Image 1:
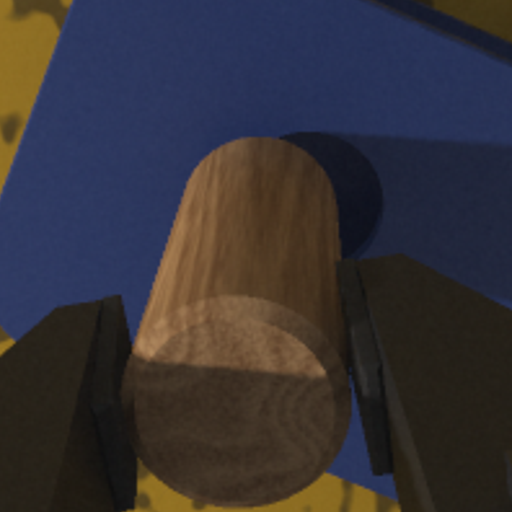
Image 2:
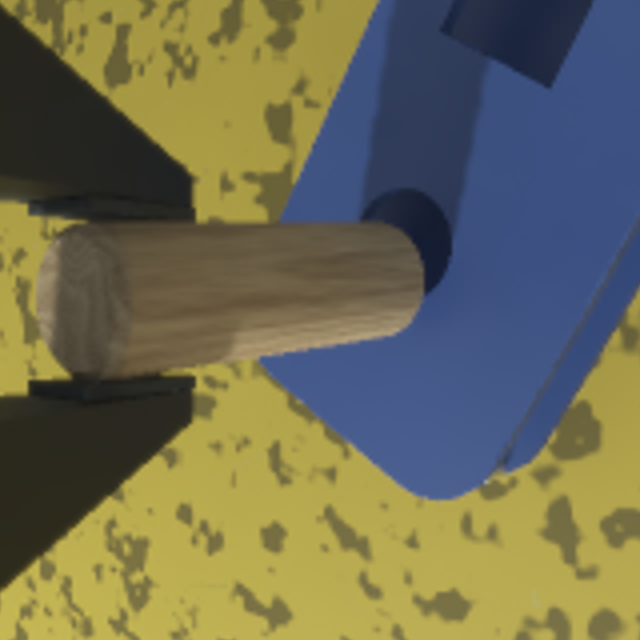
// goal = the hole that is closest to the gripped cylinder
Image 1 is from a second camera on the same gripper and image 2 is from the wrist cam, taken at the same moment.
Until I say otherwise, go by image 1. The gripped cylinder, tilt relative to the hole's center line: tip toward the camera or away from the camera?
Away
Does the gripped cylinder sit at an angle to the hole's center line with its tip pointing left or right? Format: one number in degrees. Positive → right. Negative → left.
+1.1
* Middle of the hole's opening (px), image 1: [306, 206]
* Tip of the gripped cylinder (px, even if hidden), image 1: [259, 210]
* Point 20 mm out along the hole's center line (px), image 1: [309, 257]
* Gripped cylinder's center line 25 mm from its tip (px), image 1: [251, 271]
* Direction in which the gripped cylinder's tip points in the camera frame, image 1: [0.08, -0.37, 0.93]
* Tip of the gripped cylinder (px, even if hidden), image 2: [380, 279]
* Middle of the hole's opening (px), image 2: [402, 244]
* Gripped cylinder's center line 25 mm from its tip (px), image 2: [283, 286]
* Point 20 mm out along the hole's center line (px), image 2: [333, 244]
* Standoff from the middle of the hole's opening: 0.0044 m
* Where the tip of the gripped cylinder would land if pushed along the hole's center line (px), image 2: [394, 278]
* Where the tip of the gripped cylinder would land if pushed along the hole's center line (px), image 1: [259, 200]
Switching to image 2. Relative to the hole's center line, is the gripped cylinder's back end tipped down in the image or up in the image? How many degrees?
Down, 0.8 deg
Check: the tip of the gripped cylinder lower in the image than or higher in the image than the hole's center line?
Lower
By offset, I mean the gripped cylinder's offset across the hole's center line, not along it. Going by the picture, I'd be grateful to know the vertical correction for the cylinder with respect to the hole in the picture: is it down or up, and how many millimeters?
Up, 5.8 mm
